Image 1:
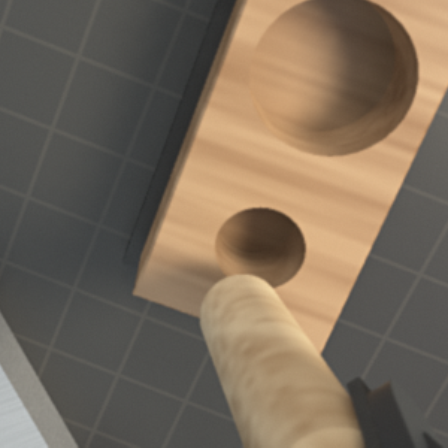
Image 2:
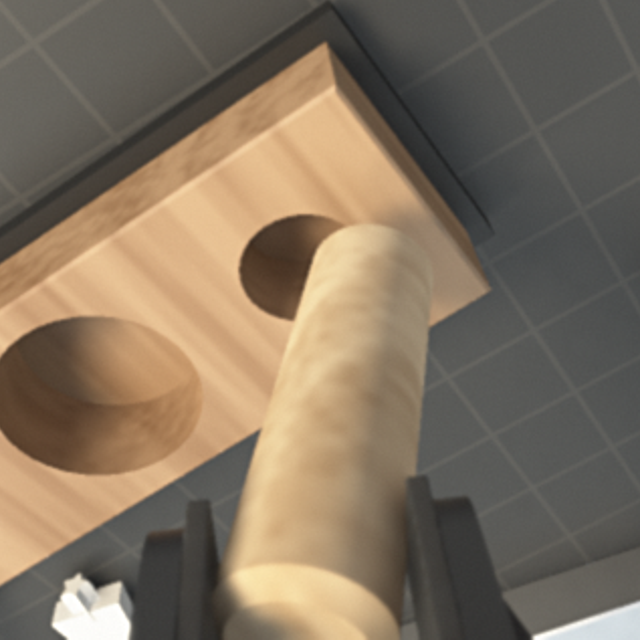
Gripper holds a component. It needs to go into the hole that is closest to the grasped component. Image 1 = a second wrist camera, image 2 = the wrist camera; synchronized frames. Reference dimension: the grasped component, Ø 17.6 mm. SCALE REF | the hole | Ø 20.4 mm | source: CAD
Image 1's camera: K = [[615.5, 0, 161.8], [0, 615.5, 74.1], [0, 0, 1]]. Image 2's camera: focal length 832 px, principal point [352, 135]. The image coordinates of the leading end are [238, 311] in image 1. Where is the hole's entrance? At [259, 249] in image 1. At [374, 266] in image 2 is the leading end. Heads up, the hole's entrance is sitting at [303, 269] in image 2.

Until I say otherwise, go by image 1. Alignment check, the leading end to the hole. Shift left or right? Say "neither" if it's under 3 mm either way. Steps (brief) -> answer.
Leading end at [238, 311], hole at [259, 249]
Gap along the axis ≈ 8.1 mm
Pushed straight in, it lands at [237, 289]
Its miss has a component of 27.3 px left
Scale that way ≈ 4.45 px/mm
Offset = 27.3 / 4.45 = 6.1 mm
So: right
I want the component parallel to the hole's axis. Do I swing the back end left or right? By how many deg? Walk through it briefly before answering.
Leading end at [238, 311]
30 mm back along its center line: [279, 388]
If it were straight, that would be at [246, 417]
The difference has a component of 35.9 px right
At about 6.02 px/mm, that's 35.9 / 6.02 = 6.0 mm
Its back end leans asin(6.0 / 30) = 12° that way, so its leading end points left
So: left, 12°
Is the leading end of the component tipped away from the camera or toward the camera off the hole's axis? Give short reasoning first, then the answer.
Leading end at [238, 311]
30 mm back along its center line: [279, 388]
If it were straight, that would be at [246, 417]
The difference has a component of 23.2 px toward the camera
At about 5.14 px/mm, that's 23.2 / 5.14 = 4.5 mm
Its back end leans asin(4.5 / 30) = 9° that way, so its leading end points away from the camera
So: away
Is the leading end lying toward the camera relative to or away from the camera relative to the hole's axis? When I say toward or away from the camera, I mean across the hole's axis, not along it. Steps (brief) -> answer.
Image 1: leading end at [238, 311], hole at [259, 249]
Image 2: leading end at [374, 266], hole at [303, 269]
Let g be the gap along the axis, d the offset away from image 1's camera, and s the offset to the right in image 1
s ≈ -6.1 mm
In image 1 it looks 12.1 mm out along the axis: 0.48 g + 0.87 d + 0.04 s = 12.1
In image 2 it looks 0.7 mm out along the axis: 0.57 g - 0.69 d - 0.44 s = 0.7
Solving: g = 8.2 mm, d = 9.7 mm
So: away
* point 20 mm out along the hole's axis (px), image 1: [268, 301]
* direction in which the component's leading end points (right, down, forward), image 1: [-0.10, -0.05, 0.99]
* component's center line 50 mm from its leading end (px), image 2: [311, 583]
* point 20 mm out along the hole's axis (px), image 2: [311, 354]
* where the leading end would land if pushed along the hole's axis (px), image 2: [367, 236]
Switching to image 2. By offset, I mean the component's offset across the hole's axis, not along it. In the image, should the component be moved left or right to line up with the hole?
Left
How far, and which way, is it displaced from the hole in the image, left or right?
10.7 mm right
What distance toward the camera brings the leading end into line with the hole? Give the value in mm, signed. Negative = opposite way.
-4.1
